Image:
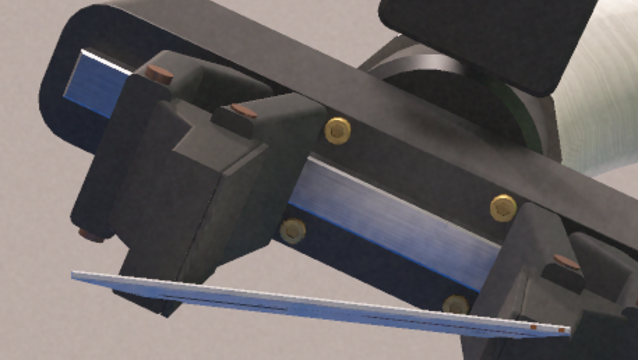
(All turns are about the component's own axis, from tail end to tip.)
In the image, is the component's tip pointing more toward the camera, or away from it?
Toward
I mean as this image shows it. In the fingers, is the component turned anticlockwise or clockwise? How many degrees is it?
19° anticlockwise
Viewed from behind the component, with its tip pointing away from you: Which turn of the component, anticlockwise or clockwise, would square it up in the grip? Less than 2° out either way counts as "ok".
Anticlockwise
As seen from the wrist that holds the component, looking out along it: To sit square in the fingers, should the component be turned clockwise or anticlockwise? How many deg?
19° anticlockwise
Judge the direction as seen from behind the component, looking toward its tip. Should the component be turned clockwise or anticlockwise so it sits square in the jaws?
Anticlockwise
